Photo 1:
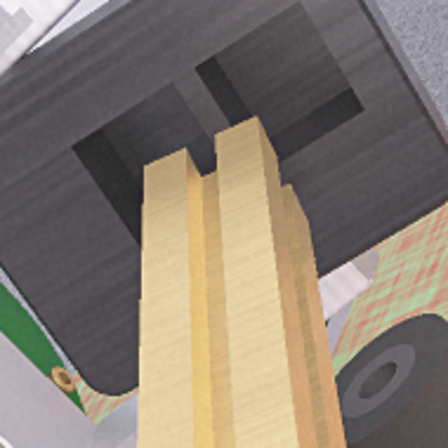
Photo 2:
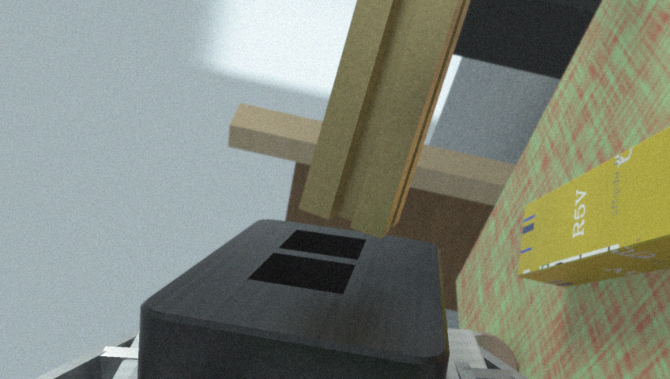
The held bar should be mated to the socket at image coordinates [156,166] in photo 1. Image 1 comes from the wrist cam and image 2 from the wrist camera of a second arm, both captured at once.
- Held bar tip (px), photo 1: (227, 194)
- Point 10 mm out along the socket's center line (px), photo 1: (148, 186)
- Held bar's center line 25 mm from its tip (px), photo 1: (234, 287)
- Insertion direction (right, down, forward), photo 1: [-0.04, -0.45, 0.89]
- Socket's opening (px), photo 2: (305, 271)
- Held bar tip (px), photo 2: (351, 215)
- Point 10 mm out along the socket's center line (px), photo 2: (310, 214)
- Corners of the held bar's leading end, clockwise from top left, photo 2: (298, 208), (326, 195), (398, 221), (381, 239)
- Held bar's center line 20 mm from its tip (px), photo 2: (384, 107)
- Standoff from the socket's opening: 9 mm
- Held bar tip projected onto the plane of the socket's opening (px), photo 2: (345, 263)
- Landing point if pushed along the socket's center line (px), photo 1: (231, 176)
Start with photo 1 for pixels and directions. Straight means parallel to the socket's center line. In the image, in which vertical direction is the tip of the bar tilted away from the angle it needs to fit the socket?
Up
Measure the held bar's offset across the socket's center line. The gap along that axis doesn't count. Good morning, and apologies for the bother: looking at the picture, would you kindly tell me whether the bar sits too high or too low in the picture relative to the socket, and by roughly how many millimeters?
Too low, by 1 mm
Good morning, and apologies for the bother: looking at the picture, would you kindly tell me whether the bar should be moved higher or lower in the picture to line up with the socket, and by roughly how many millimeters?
Higher, by 1 mm
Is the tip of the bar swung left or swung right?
It's swung left.
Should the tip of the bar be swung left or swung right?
It should be swung right.
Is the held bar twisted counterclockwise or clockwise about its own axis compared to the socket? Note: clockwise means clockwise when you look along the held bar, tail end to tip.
Clockwise
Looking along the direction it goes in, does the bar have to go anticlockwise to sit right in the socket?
Yes
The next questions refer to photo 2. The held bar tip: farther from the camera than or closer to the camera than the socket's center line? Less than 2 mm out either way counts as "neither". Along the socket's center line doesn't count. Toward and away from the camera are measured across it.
Farther
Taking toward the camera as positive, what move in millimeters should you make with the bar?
7 mm
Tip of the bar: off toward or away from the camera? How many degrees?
Away, 2.6°
